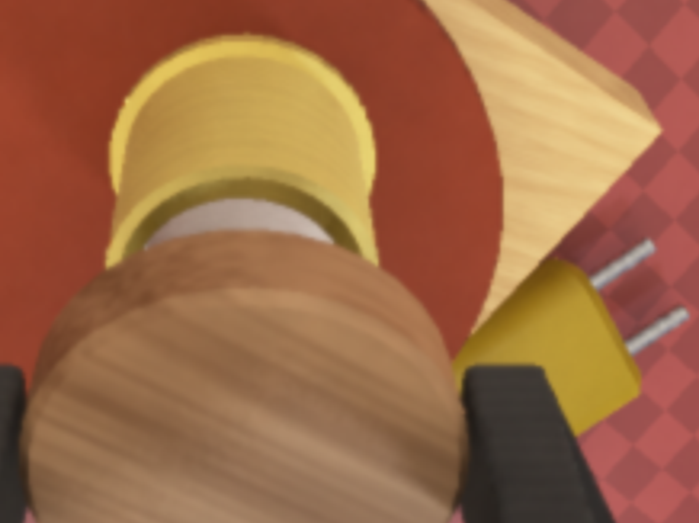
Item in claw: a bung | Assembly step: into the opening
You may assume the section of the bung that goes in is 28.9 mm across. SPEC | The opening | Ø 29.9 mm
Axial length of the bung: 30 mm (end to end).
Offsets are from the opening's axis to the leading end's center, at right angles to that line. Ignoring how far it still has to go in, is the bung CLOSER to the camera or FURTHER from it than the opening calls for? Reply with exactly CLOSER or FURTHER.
CLOSER
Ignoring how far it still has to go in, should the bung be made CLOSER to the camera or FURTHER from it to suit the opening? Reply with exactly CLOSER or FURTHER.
FURTHER
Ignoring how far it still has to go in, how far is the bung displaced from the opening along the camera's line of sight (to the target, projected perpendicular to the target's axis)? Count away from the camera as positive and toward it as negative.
-6 mm
